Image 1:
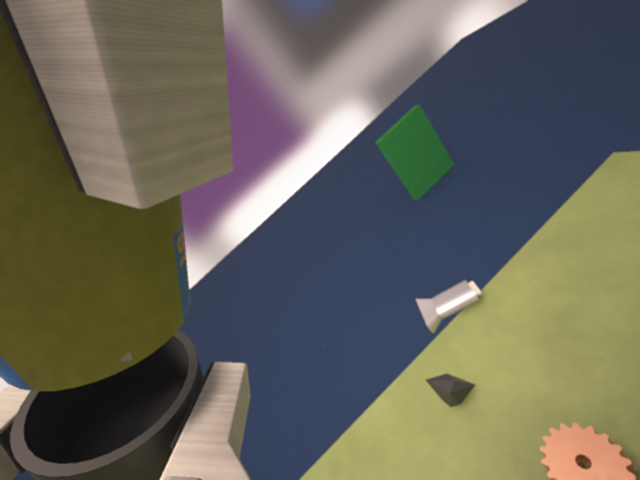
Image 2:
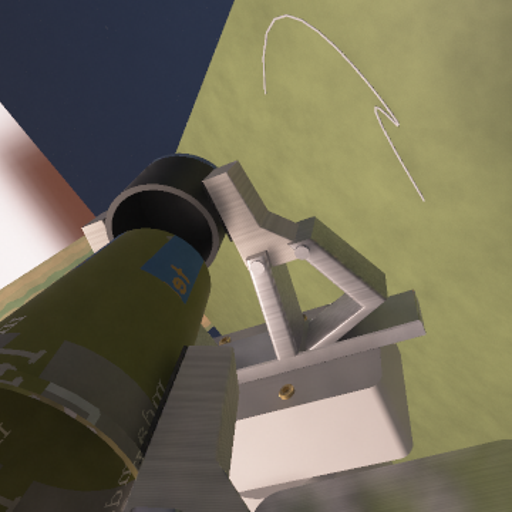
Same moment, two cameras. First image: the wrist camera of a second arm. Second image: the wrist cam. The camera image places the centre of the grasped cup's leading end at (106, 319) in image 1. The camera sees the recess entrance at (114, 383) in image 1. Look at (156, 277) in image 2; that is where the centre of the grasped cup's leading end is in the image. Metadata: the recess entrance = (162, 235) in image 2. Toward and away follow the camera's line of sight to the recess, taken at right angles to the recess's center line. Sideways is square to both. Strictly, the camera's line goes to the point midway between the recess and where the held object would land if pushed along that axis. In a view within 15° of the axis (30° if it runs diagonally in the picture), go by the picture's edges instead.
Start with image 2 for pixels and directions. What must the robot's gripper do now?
Tilt the grasped cup's tail end 3° right, pivoting on its tip. Shift the grasped cup 0.48 cm left and 0.51 cm away from the camera. Then slide it straight in.
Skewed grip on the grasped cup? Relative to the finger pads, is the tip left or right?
right
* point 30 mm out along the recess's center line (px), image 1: (54, 277)
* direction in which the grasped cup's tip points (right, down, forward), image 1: [0.00, 0.89, 0.46]
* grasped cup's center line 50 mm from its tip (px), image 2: (11, 481)
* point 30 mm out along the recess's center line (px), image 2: (115, 304)
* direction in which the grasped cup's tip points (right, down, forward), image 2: [0.08, -0.36, 0.93]
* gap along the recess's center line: 2.16 cm
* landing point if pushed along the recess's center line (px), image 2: (183, 231)
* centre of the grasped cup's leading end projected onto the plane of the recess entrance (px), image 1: (141, 390)
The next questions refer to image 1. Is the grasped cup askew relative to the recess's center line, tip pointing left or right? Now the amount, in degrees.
left, 2°
